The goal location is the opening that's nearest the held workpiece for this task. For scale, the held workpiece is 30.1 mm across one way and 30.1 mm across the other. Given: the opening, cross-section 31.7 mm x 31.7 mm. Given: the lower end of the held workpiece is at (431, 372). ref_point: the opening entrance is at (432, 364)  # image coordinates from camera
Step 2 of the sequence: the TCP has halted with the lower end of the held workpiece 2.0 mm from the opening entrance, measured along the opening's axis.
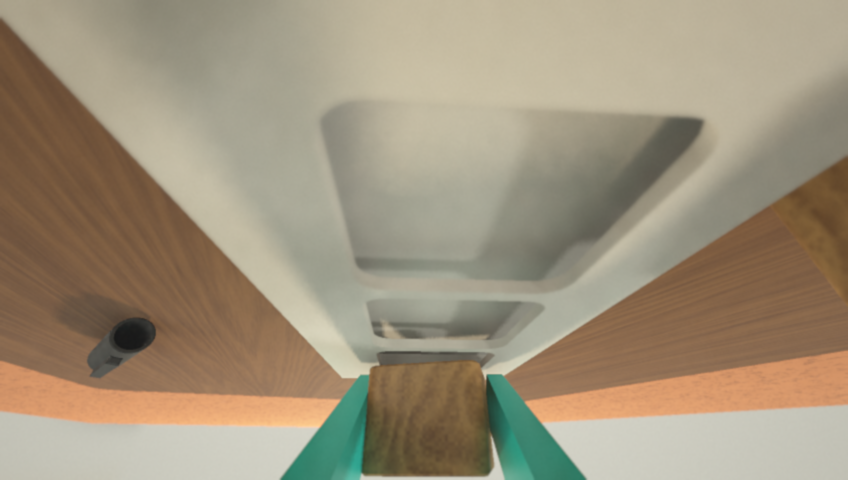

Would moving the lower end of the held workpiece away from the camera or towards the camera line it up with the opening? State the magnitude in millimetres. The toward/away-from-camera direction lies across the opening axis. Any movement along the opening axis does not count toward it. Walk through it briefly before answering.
Leading end at (431, 372), opening at (432, 364)
Gap along the axis ≈ 2.0 mm
Pushed straight in, it lands at (431, 365)
Its miss has a component of 1.4 px away from the camera
Scale that way ≈ 0.68 px/mm
Offset = 1.4 / 0.68 = 2.1 mm
=> towards, 2.1 mm
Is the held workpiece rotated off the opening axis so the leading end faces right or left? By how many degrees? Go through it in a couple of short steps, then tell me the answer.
Leading end at (431, 372)
20 mm back along its center line: (433, 453)
If it were straight, that would be at (432, 453)
The difference has a component of 0.9 px right
At about 3.76 px/mm, that's 0.9 / 3.76 = 0.2 mm
Its tail end leans asin(0.2 / 20) = 1° that way, so its leading end points left
=> left, 1°
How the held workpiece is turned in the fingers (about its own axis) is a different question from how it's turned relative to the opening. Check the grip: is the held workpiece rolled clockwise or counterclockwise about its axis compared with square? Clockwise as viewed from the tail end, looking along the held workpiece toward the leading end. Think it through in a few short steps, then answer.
Across its leading end, its midline runs from (385, 375) to (480, 370)
Square in the fingers, that would run from (383, 373) to (480, 371)
So it's rolled about 12° counterclockwise
=> counterclockwise
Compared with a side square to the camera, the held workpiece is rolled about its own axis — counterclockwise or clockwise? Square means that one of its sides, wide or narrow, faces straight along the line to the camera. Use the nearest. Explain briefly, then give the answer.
Across its leading end, its midline runs from (385, 375) to (480, 370)
Square to the camera, that would run from (383, 373) to (480, 371)
So it's rolled about 12° counterclockwise
=> counterclockwise
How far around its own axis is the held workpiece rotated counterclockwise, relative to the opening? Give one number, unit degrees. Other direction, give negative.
16
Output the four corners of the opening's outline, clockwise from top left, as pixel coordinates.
(375, 350), (498, 352), (474, 374), (381, 373)
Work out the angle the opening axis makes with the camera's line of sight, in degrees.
79°
